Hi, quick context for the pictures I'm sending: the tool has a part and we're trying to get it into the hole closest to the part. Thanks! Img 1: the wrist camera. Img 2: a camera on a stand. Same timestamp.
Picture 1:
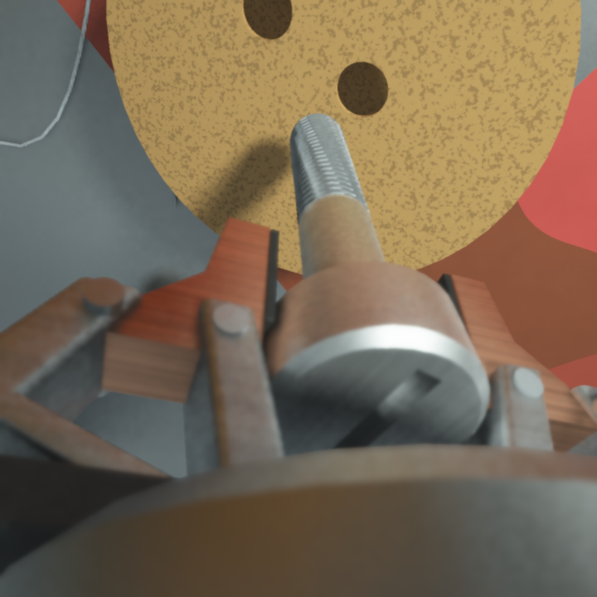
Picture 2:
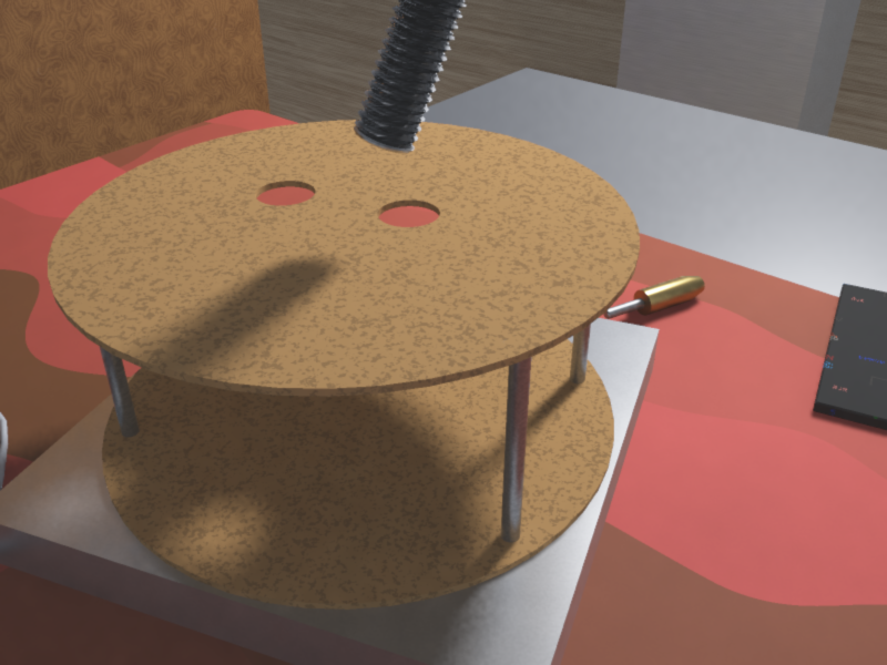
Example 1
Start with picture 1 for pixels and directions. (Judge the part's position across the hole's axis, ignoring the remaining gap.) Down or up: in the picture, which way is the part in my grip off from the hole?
down
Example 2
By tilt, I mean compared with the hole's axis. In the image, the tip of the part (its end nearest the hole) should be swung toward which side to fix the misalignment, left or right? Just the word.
right
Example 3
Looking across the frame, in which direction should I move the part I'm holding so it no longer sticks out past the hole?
To the right.
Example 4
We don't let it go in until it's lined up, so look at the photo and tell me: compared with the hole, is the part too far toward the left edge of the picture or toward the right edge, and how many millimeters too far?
Toward the left edge, 7 mm
